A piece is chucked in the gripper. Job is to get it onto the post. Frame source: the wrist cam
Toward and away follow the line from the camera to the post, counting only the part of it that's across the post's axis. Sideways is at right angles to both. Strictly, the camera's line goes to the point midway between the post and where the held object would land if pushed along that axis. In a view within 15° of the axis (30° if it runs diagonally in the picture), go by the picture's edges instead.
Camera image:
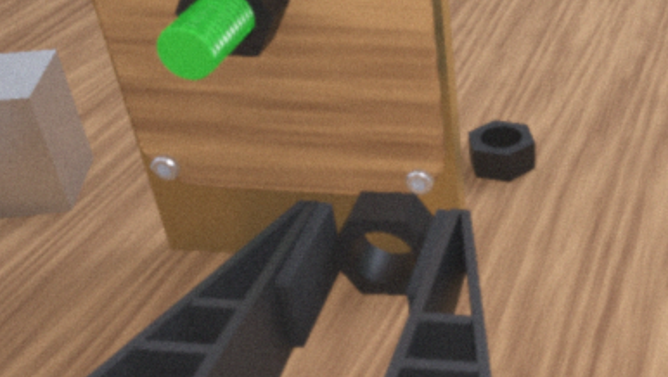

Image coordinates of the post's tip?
(184,55)
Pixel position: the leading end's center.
(393,228)
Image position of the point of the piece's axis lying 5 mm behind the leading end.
(387,246)
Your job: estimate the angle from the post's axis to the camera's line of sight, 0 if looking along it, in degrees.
38.0°
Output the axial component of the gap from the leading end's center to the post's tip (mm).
6.6 mm
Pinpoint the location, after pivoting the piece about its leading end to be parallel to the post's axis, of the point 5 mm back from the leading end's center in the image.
(386,246)
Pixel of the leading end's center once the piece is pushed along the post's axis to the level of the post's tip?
(403,207)
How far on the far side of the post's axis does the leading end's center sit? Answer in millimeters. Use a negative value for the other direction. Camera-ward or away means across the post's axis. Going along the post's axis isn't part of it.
3.1
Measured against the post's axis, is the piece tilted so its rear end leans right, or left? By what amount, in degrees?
Right, 1.8°
